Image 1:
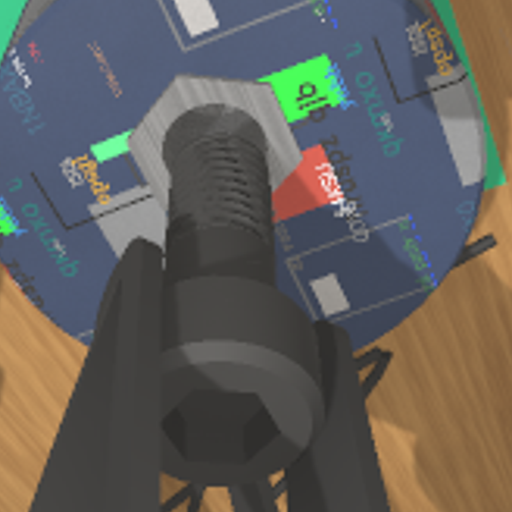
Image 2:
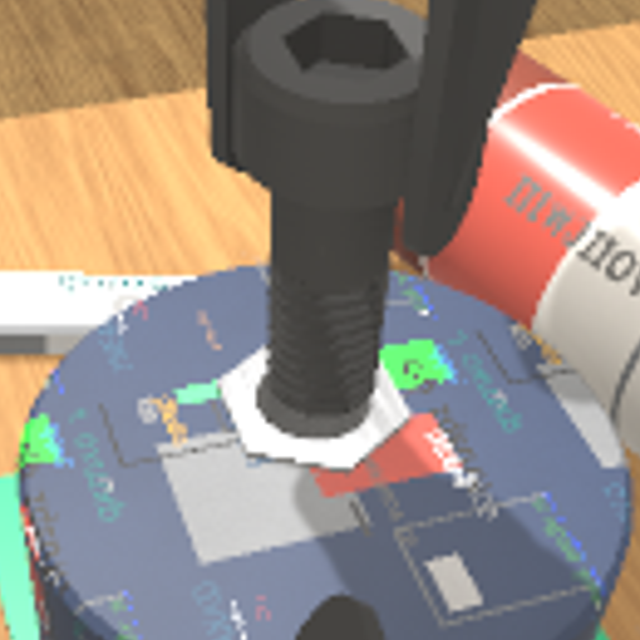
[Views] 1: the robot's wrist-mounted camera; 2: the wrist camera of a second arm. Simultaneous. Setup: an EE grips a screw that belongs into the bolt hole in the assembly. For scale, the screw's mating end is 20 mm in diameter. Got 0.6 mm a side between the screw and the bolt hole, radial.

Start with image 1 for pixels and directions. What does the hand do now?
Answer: Swing the screw's tail end 2° closer to the camera, pivoting on its tip. Shift the screw 1 mm left and 2 mm closer to the camera. Then push it straight in.
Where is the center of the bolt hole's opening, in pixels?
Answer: x=214, y=150
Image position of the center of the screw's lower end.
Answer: x=220, y=174
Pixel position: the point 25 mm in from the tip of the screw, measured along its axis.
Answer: x=219, y=254
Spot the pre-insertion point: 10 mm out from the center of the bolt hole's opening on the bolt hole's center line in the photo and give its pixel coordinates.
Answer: x=215, y=177
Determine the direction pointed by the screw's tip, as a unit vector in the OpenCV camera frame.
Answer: [-0.12, -0.64, 0.76]
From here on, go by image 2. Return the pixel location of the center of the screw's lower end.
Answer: x=321, y=379
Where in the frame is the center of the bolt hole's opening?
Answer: x=313, y=398
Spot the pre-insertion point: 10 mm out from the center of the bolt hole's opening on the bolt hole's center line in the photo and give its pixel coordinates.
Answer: x=317, y=357
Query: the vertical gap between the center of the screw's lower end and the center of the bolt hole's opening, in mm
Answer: 6
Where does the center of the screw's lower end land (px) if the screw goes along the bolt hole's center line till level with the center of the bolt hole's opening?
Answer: x=318, y=405
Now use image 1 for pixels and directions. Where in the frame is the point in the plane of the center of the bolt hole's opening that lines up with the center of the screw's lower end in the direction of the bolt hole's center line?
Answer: x=220, y=157
